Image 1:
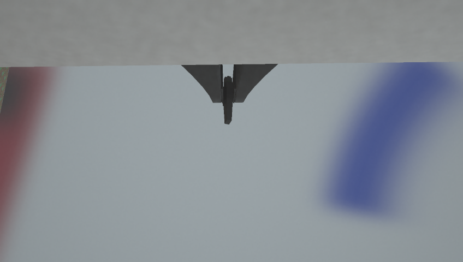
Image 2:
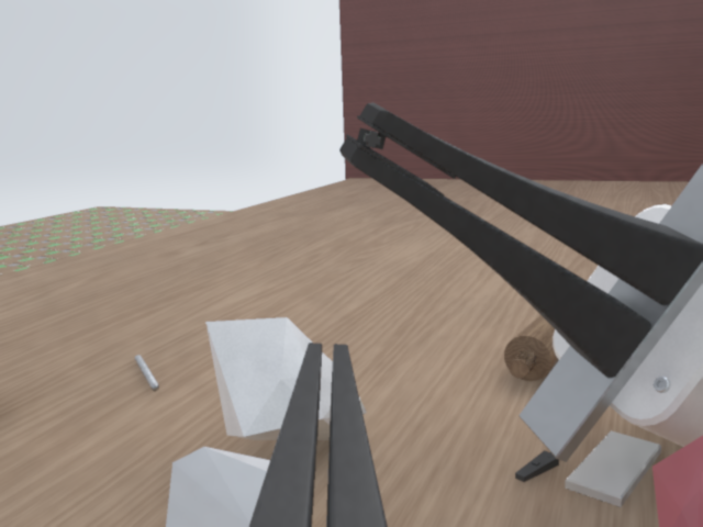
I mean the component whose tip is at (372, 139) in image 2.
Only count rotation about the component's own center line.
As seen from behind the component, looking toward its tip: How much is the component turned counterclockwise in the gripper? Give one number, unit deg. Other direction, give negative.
-17
